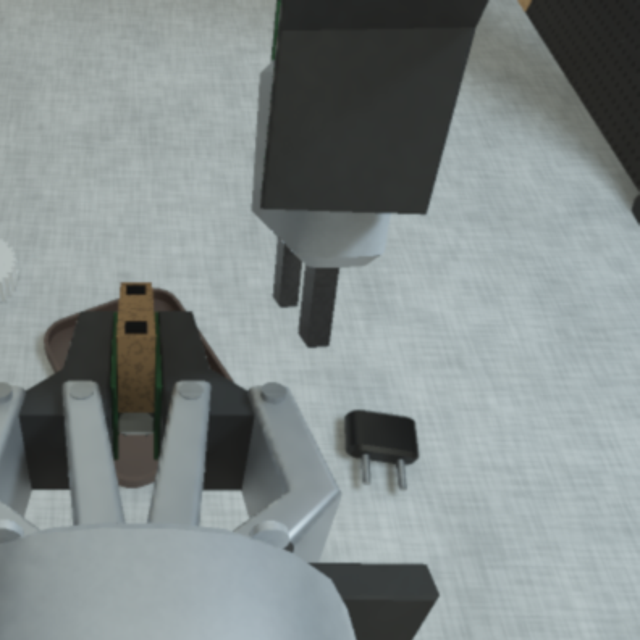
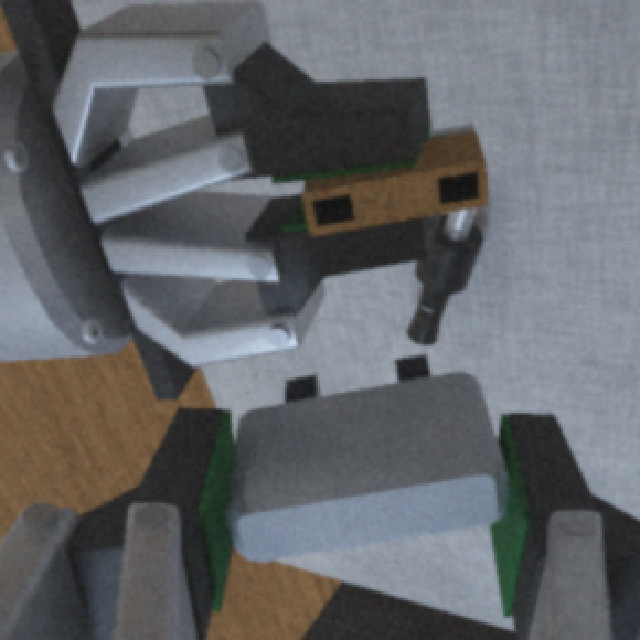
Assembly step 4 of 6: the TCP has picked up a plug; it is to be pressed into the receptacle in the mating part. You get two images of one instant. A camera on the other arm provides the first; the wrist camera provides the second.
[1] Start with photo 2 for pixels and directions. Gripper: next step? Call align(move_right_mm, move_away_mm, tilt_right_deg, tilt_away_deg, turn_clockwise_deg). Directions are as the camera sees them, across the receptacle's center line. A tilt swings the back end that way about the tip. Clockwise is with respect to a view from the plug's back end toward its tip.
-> align(7.0, -33.5, -3, 2, 0)
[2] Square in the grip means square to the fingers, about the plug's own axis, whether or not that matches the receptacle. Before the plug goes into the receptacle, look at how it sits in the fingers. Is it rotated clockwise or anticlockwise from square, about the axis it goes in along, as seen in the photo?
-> It's rotated anticlockwise from square.
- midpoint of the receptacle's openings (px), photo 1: [136, 307]
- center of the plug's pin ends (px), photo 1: [297, 321]
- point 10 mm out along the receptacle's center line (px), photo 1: [136, 262]
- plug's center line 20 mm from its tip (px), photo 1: [308, 217]
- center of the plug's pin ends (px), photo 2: [357, 374]
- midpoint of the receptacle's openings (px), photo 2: [395, 199]
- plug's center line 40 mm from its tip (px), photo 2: [365, 495]
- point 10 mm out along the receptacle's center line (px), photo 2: [396, 221]
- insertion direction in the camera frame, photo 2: [0.02, -0.66, 0.75]
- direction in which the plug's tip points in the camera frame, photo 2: [-0.03, -0.64, 0.77]
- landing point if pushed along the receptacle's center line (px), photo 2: [357, 369]
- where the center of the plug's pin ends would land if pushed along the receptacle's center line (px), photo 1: [296, 330]
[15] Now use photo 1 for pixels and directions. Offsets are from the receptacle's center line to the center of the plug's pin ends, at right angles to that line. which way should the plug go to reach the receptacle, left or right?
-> left
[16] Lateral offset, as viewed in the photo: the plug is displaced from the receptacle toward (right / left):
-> Right
